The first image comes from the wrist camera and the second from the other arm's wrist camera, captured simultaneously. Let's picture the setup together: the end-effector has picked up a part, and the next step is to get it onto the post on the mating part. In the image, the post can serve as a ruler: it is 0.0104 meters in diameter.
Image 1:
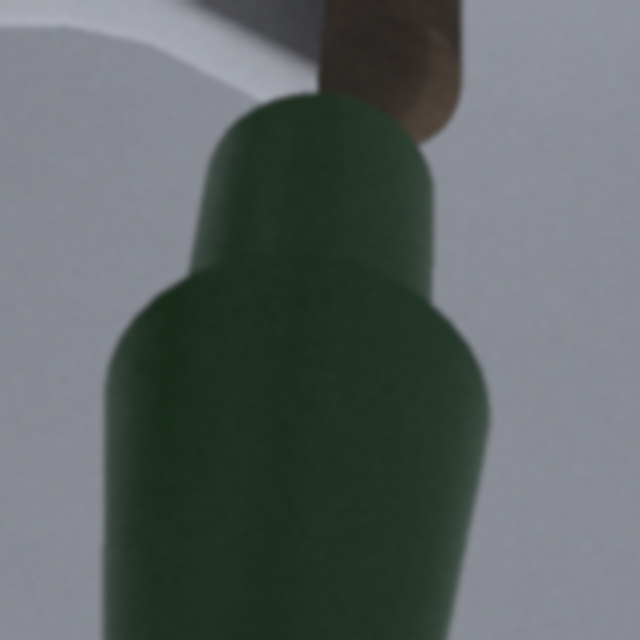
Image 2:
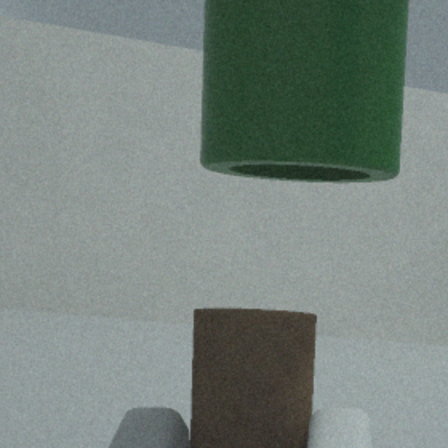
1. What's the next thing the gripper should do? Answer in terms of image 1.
Shift the part 4.2 mm right and 2.4 mm towards the camera. Then guide it straight on.
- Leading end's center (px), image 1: [319, 197]
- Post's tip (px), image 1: [389, 85]
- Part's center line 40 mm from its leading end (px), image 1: [277, 612]
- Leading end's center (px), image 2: [300, 173]
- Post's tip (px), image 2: [255, 312]
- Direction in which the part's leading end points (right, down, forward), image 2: [-0.05, 0.99, 0.13]
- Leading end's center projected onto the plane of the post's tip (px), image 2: [294, 316]
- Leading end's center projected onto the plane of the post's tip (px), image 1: [328, 110]
